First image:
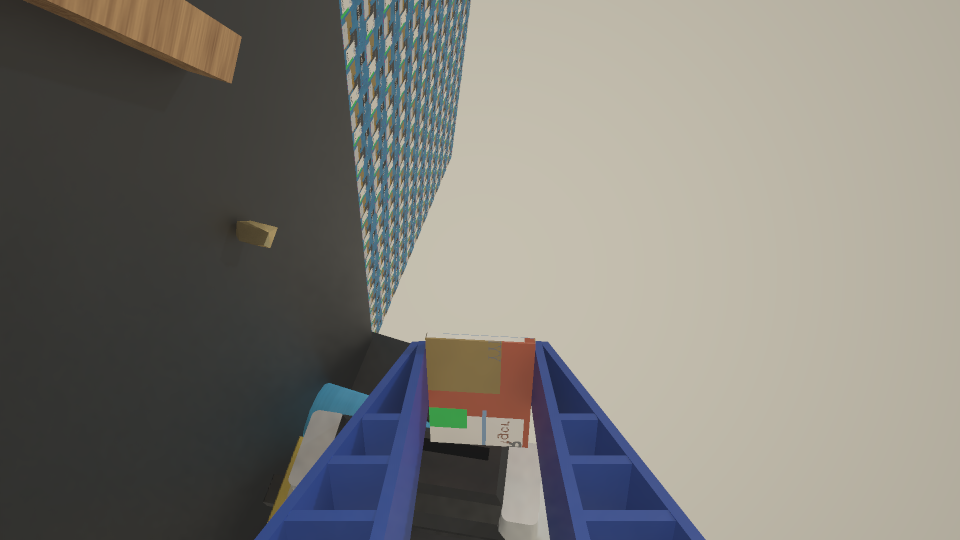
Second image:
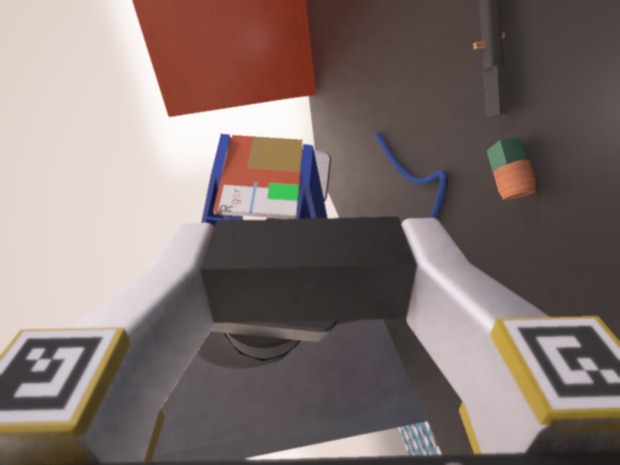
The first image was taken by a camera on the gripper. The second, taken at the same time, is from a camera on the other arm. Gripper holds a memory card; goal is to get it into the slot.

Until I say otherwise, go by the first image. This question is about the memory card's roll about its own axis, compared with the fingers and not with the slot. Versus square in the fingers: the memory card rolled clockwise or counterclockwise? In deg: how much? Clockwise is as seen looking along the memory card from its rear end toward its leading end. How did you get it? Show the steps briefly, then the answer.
Across its leading end, its midline runs from (431, 439) to (527, 445)
Square in the fingers, that would run from (430, 441) to (527, 442)
So it's rolled about 4° clockwise
So: 4° clockwise
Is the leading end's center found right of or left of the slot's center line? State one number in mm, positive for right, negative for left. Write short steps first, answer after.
Leading end at (479, 442), slot at (441, 446)
Gap along the axis ≈ 9.7 mm
Pushed straight in, it lands at (478, 455)
Its miss has a component of 36.3 px right
Scale that way ≈ 3.79 px/mm
Offset = 36.3 / 3.79 = 9.6 mm
So: 9.6
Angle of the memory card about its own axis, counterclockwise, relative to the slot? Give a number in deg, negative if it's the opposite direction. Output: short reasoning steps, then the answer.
Across its leading end, its midline runs from (431, 439) to (527, 445)
Matched to the slot, that would run from (431, 436) to (527, 447)
So it's rolled about 4° counterclockwise
So: 4
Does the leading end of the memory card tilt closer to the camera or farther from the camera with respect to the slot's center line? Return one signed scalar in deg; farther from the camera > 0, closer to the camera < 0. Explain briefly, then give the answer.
If it were straight, the memory card would be seen about 20° from end-on
It's seen about 42° from end-on
Its rear end leans 42 - 20 = 22° farther from the camera, so its leading end points closer to the camera
So: -22
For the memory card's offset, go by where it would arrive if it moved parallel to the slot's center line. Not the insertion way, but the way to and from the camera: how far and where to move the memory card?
2.3 mm farther from the camera
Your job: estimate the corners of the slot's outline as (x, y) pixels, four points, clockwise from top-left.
(396, 433), (489, 448), (488, 460), (393, 445)
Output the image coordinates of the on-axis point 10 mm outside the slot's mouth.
(440, 432)
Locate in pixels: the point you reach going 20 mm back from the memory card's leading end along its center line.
(479, 380)
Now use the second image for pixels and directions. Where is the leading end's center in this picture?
(254, 215)
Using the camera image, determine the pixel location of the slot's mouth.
(287, 231)
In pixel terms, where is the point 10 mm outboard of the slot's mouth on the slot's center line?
(288, 211)
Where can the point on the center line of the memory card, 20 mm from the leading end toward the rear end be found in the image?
(263, 164)
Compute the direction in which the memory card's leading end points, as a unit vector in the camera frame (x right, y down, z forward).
[-0.06, 0.84, -0.54]
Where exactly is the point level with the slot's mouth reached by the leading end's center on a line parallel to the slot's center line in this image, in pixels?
(251, 234)
